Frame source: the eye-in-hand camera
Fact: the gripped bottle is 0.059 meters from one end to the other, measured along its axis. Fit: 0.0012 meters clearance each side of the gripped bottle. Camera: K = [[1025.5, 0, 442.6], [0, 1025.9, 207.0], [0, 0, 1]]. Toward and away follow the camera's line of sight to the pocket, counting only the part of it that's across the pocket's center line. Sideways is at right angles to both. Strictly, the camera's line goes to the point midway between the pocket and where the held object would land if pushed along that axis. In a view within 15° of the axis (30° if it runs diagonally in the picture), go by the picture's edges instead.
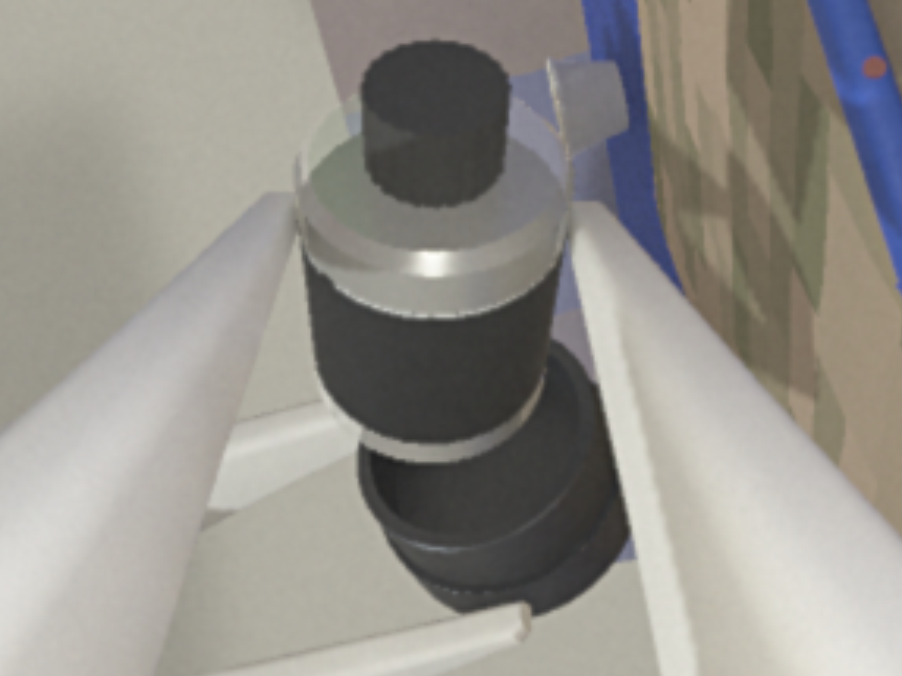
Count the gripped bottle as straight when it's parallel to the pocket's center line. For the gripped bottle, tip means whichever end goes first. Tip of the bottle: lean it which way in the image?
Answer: Right
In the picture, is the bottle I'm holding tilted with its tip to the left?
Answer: Yes
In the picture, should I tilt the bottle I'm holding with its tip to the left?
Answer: No
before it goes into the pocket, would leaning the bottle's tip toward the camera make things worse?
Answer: no
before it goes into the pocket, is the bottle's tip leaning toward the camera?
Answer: no
